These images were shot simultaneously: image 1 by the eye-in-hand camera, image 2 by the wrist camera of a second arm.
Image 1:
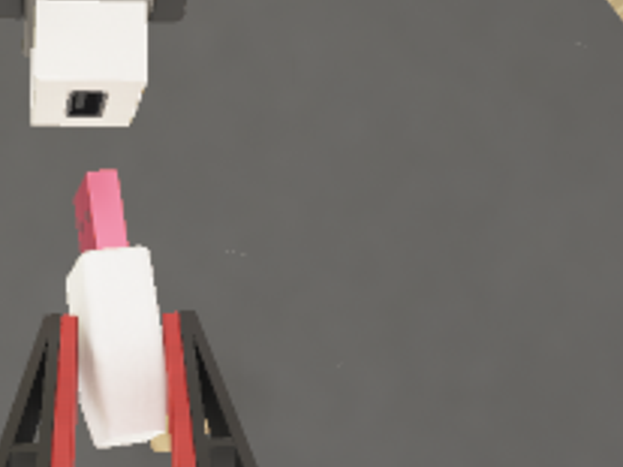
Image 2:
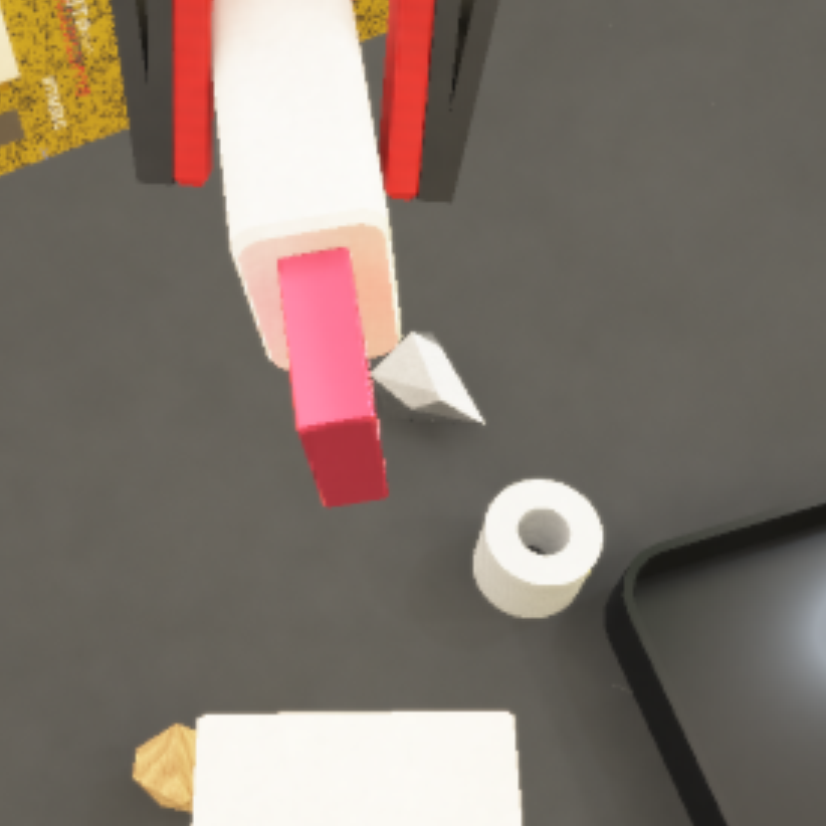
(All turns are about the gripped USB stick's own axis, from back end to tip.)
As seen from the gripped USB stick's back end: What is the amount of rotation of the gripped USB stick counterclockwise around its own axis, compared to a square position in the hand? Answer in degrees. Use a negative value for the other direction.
-11
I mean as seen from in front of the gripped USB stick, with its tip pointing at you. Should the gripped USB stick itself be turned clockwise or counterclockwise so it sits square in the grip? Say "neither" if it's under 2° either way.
Clockwise
